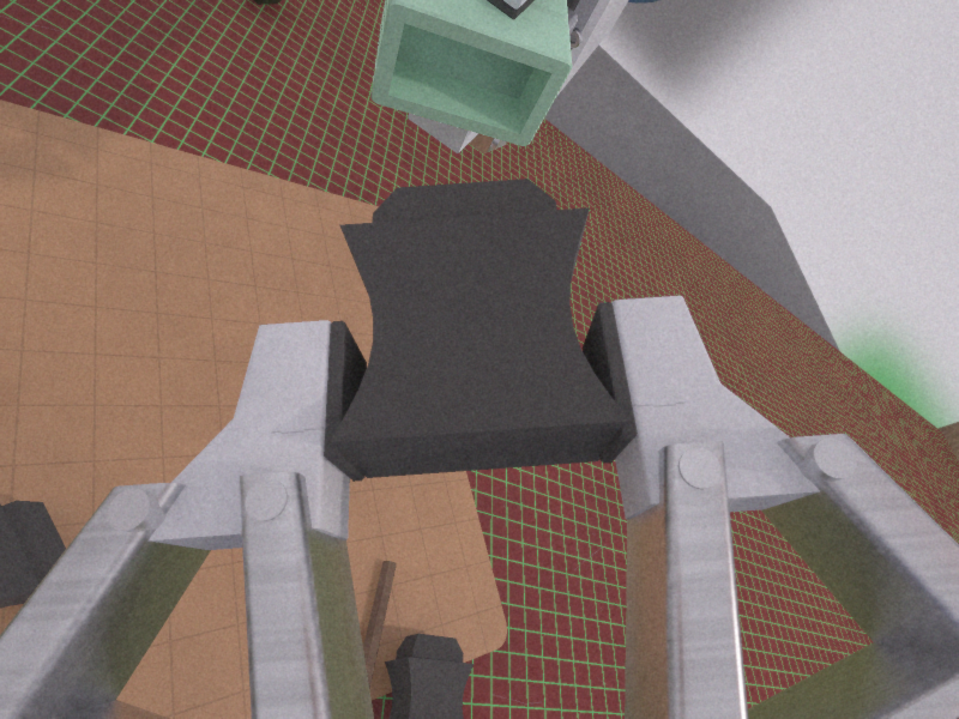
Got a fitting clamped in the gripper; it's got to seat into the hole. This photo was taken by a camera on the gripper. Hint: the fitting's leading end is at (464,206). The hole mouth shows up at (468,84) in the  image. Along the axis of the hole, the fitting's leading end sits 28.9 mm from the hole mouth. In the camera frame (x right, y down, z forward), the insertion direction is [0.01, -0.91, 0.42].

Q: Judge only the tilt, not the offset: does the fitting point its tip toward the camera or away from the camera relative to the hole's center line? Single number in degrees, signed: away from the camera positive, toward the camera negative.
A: -0.5
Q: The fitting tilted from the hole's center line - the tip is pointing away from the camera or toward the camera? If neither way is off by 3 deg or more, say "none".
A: none
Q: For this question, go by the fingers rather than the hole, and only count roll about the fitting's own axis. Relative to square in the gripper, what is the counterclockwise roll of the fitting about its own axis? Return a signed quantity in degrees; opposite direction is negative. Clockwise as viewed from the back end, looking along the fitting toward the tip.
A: 0.0
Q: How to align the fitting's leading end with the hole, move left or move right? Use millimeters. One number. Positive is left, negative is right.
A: 0.0
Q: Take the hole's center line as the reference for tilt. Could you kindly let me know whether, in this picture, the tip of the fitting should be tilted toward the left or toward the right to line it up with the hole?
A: The tip should be tilted toward the right.
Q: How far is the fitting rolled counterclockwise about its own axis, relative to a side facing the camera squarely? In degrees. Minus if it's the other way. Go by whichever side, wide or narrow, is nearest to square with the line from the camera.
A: 0.0
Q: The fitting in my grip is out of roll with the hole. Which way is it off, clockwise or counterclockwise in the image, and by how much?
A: Counterclockwise, by 20.5°.
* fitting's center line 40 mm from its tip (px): (480,442)
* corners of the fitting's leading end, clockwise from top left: (396,187), (528,178), (524,223), (407,231)
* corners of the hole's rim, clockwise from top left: (404,23), (552,73), (520,134), (388,95)
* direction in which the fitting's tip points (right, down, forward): [-0.07, -0.91, 0.40]
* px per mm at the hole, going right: 5.3
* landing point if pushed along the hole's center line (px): (468,84)
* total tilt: 4.8 deg
